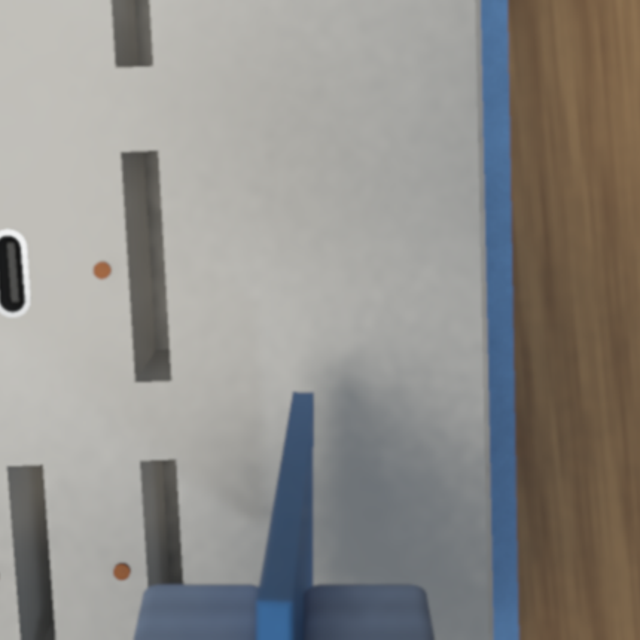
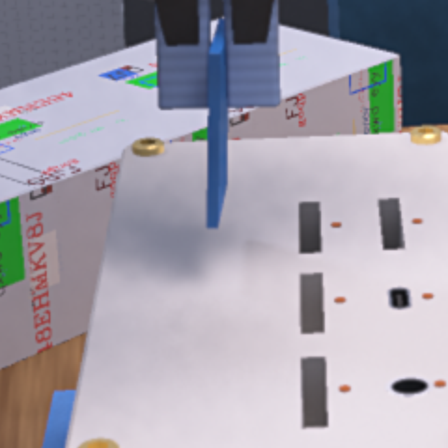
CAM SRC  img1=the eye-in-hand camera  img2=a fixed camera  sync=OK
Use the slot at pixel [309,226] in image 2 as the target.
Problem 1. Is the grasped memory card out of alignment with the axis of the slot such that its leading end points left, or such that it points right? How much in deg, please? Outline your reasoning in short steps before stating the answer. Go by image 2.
Leading end at (217, 206)
30 mm back along its center line: (219, 46)
If it were straight, that would be at (208, 48)
The difference has a component of 10.9 px right
At about 5.71 px/mm, that's 10.9 / 5.71 = 1.9 mm
Its back end leans asin(1.9 / 30) = 4° that way, so its leading end points left
Final answer: left, 4 degrees
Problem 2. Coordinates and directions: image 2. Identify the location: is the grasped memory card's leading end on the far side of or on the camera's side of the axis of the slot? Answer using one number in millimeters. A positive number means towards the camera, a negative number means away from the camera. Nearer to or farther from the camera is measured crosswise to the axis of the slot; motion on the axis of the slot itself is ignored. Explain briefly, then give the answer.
Image 2: leading end at (217, 206), slot at (309, 226)
Image 1: leading end at (303, 503), slot at (164, 568)
Let g be the gap along the axis, d the offset away from image 2's camera, and s the offset to the right in image 2
s ≈ -16.8 mm
In image 2 it looks 4.4 mm out along the axis: 0.93 g + 0.37 d + 0.01 s = 4.4
In image 1 it looks -9.1 mm out along the axis: 0.53 g + 0.79 d + 0.3 s = -9.1
Solving: g = 9.5 mm, d = -11.5 mm
Final answer: +11.5
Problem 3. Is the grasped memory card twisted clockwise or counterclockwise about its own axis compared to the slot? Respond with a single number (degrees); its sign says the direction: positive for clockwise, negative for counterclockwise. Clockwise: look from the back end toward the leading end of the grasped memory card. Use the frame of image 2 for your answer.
+2
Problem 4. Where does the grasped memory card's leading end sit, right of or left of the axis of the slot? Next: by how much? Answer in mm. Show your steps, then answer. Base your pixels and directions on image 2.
Leading end at (217, 206), slot at (309, 226)
Gap along the axis ≈ 9.5 mm
Pushed straight in, it lands at (219, 255)
Its miss has a component of 91.5 px left
Scale that way ≈ 5.45 px/mm
Offset = 91.5 / 5.45 = 16.8 mm
Final answer: left, 16.8 mm
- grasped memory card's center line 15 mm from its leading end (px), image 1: (293, 601)
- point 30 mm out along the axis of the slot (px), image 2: (303, 74)
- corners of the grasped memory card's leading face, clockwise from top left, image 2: (215, 185), (227, 186), (218, 229), (206, 228)
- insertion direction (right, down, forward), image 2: [0.01, 0.95, 0.32]
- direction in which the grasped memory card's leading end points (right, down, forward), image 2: [-0.05, 0.96, 0.28]
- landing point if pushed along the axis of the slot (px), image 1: (302, 463)
